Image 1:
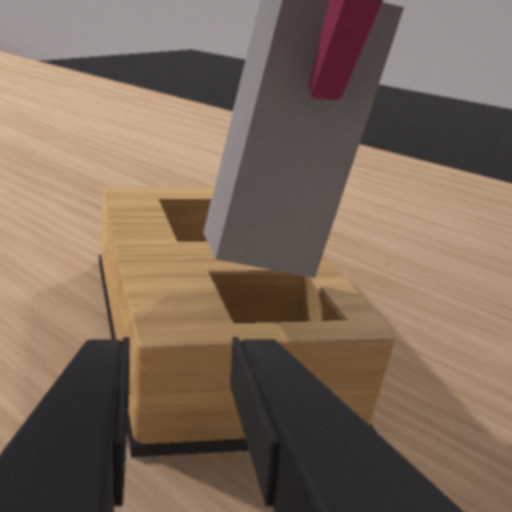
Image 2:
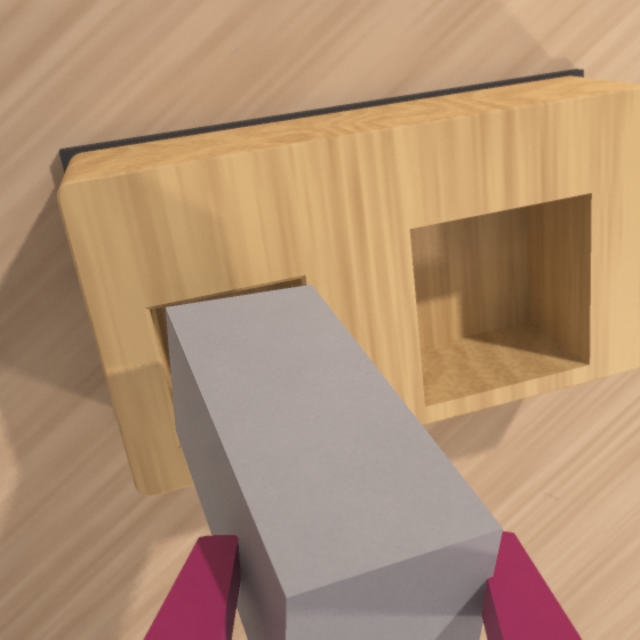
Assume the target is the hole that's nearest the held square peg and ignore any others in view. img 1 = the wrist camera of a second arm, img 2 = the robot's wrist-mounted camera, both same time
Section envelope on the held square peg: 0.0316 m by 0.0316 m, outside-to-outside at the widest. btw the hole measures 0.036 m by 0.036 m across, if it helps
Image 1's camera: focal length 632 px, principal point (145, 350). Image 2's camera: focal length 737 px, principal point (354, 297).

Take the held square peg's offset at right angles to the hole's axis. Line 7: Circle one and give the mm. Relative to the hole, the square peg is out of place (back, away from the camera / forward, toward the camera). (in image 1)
Forward, toward the camera, 3 mm

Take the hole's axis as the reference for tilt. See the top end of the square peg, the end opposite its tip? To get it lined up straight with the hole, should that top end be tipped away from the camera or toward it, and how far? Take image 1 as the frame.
Toward the camera, 9.6 degrees.

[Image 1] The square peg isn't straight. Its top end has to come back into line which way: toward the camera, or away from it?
toward

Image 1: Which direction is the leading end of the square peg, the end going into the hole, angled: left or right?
left

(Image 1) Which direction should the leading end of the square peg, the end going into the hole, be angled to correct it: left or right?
right

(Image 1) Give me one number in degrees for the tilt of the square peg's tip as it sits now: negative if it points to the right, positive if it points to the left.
+7.1°

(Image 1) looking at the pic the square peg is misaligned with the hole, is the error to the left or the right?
to the left
